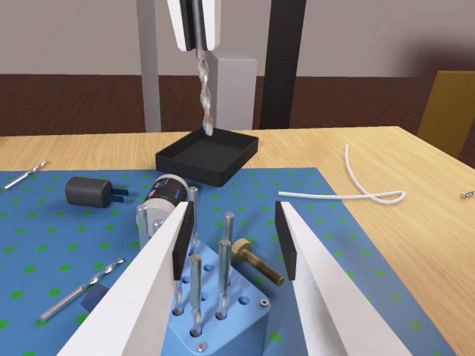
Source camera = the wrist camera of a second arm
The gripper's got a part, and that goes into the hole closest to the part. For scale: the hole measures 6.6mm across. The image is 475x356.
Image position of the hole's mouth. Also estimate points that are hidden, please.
[208, 267]
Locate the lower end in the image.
[208, 133]
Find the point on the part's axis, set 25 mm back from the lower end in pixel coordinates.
[204, 85]
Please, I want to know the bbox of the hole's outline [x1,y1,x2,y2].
[203, 264, 213, 271]
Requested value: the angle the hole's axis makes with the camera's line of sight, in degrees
47
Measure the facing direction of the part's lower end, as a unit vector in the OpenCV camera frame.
[0.05, 0.88, 0.47]
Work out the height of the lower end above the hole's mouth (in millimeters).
89.8
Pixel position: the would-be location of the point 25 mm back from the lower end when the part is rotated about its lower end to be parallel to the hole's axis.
[209, 85]
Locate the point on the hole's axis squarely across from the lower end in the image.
[211, 135]
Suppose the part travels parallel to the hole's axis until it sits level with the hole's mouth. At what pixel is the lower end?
[206, 264]
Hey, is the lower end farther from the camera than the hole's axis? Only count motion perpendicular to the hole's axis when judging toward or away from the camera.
yes
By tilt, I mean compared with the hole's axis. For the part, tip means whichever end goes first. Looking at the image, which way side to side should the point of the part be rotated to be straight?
Left
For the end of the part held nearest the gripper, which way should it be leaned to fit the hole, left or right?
right
